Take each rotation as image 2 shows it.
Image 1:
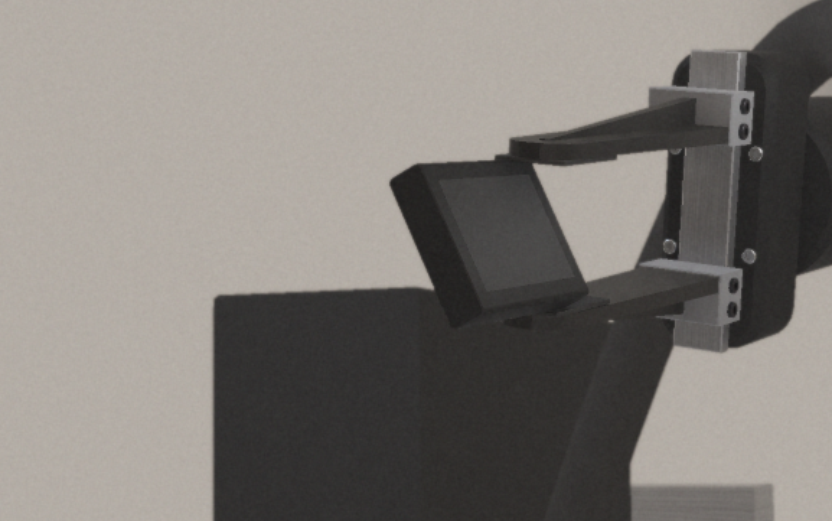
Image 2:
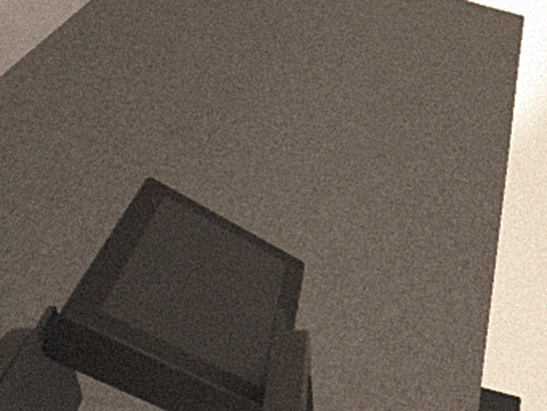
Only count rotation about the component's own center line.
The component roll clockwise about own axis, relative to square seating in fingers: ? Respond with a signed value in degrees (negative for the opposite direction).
31.8
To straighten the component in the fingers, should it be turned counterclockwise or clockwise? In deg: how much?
31.8 degrees counterclockwise
